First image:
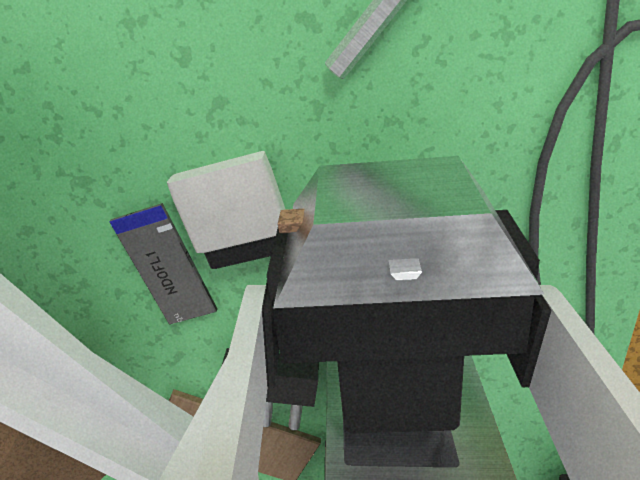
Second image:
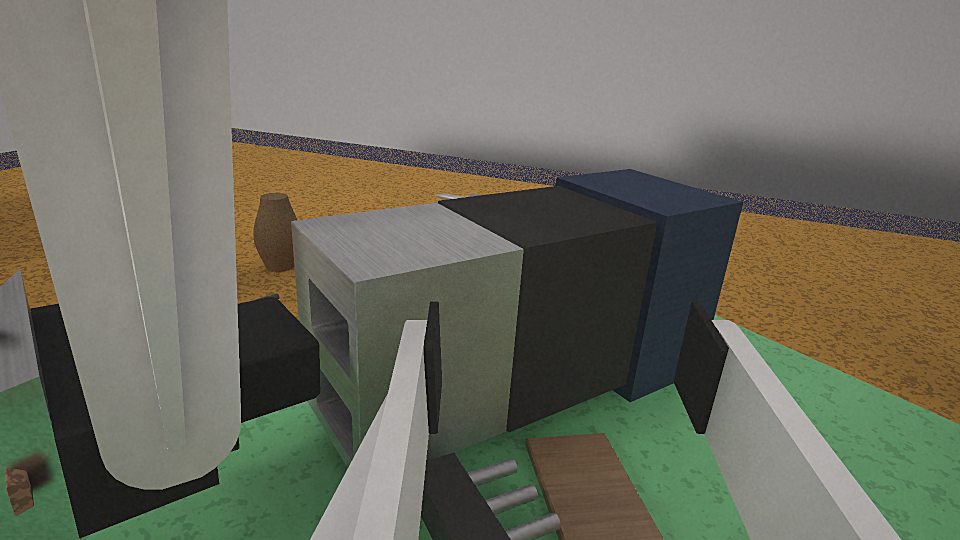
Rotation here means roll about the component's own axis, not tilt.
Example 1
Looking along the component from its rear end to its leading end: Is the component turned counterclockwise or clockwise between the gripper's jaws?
clockwise
